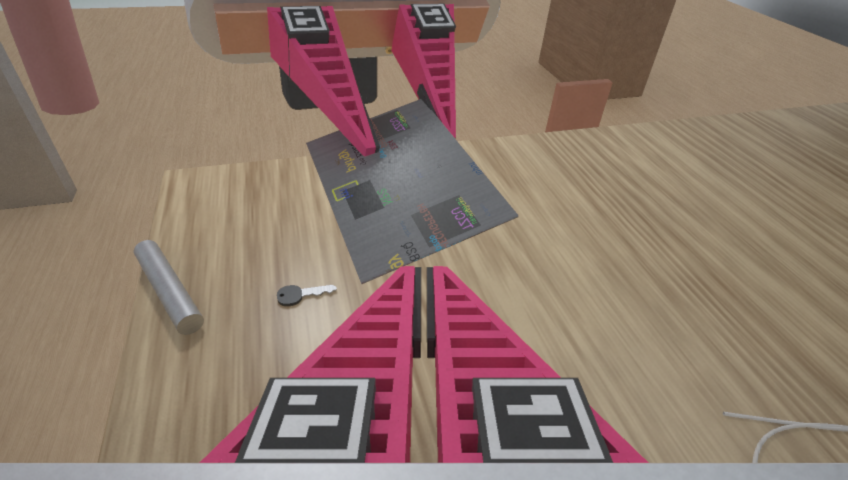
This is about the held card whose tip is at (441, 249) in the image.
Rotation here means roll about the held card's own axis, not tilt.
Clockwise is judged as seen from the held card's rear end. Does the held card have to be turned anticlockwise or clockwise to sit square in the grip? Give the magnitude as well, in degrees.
anticlockwise, 17°
